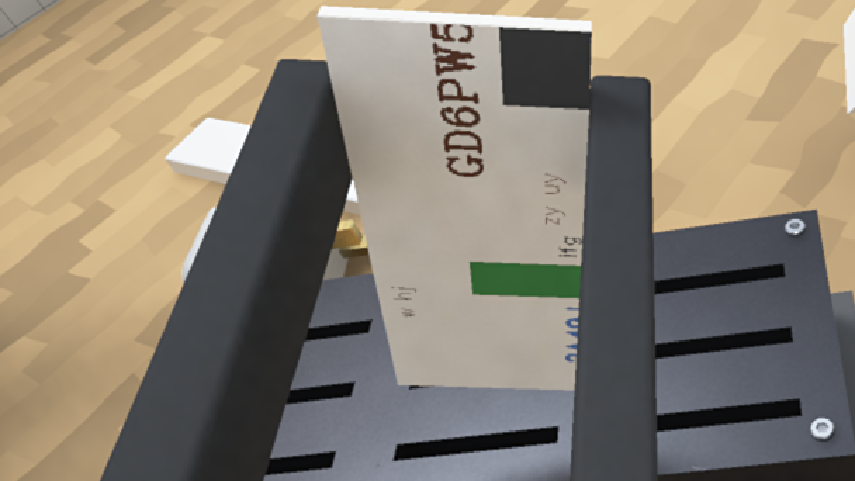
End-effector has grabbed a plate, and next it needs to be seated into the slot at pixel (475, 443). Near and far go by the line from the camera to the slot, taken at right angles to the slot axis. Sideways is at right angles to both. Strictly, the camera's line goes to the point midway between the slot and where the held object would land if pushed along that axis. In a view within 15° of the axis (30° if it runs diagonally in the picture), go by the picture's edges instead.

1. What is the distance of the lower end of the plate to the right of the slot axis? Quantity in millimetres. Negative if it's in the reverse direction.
8.4
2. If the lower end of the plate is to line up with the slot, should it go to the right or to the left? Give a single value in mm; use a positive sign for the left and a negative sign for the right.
8.4
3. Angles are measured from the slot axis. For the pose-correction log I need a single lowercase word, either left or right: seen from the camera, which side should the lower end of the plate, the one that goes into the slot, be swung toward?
right
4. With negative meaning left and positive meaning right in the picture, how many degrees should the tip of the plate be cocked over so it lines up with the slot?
13.2°
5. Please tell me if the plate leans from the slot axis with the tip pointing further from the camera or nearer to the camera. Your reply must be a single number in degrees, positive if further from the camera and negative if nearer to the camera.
10.1
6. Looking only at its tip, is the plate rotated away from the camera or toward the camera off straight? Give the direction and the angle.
Away from the camera, 10.1°
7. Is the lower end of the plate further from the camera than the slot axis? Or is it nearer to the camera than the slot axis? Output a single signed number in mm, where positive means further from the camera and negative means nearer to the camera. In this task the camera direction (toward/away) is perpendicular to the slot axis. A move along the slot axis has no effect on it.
-6.8
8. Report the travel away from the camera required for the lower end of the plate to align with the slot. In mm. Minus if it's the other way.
6.8
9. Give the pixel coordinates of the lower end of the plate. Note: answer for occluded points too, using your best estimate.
(490, 383)
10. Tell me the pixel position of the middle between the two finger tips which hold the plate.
(470, 120)
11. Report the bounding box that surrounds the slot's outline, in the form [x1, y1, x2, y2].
[392, 425, 559, 461]
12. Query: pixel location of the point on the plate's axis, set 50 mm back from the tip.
(472, 194)
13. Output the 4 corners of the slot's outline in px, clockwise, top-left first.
(396, 444), (559, 425), (557, 443), (392, 461)
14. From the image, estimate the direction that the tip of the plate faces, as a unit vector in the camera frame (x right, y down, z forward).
[-0.08, 0.69, 0.72]
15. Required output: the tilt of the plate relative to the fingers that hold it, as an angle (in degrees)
90.0 degrees
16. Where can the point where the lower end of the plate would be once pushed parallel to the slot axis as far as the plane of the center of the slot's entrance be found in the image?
(525, 442)
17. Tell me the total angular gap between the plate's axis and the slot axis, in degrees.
16.6 degrees
